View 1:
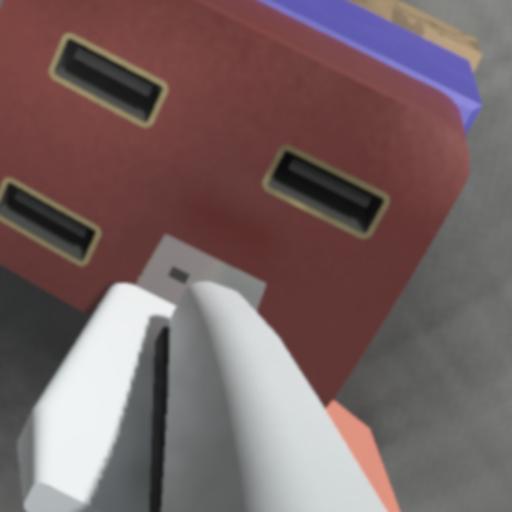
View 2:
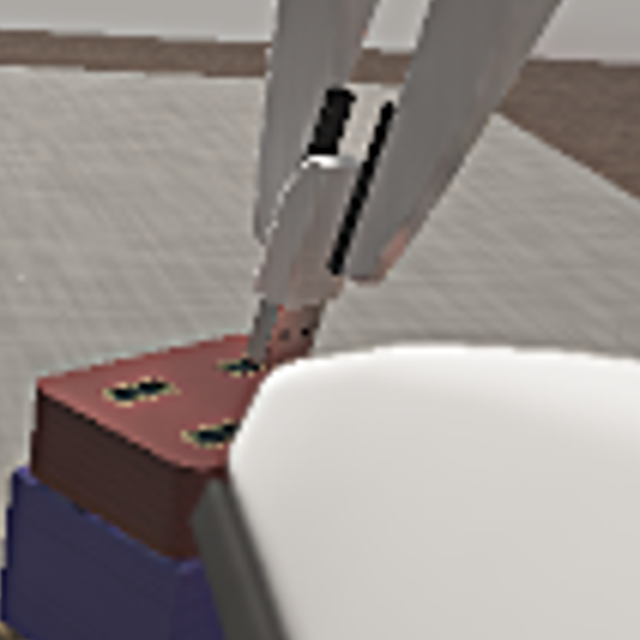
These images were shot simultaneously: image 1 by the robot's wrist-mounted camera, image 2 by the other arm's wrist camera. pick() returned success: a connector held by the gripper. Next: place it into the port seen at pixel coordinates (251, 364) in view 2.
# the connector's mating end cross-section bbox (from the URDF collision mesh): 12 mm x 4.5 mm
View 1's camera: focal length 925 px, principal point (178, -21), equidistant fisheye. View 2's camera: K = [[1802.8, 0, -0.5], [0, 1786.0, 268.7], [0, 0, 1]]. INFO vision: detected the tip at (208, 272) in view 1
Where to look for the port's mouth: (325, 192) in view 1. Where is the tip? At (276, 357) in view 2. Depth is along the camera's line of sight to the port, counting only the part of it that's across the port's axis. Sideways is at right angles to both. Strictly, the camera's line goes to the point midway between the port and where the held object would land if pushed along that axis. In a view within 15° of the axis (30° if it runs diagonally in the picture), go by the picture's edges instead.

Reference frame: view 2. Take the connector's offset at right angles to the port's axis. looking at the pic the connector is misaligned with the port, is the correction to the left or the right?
to the left
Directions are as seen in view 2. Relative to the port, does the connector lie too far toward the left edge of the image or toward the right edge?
It lies too far toward the right edge.
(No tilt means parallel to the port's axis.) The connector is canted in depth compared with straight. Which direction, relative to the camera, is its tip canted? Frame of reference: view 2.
Away from the camera
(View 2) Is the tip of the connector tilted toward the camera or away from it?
away
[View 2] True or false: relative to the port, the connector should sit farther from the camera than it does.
True
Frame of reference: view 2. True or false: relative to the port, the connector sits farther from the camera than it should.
False
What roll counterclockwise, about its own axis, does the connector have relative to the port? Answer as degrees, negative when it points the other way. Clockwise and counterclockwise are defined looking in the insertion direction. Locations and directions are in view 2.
0
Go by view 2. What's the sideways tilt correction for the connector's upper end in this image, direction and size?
Left, 8°
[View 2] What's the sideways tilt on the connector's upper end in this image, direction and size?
Right, 8°
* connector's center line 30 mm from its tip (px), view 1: (114, 465)
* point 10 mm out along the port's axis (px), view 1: (315, 225)
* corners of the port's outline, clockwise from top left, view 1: (285, 148), (385, 198), (365, 234), (266, 185)
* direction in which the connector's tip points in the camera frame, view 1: [0.27, -0.26, 0.93]
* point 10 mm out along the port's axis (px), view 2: (258, 312)
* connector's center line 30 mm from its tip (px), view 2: (326, 198)
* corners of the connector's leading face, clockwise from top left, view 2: (242, 355), (290, 346), (309, 358), (261, 368)
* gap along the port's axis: 7.0 mm
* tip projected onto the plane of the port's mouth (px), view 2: (270, 394)
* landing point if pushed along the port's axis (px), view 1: (221, 248)
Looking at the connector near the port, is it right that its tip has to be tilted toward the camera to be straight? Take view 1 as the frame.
No
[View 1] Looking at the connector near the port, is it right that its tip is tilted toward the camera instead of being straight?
Yes
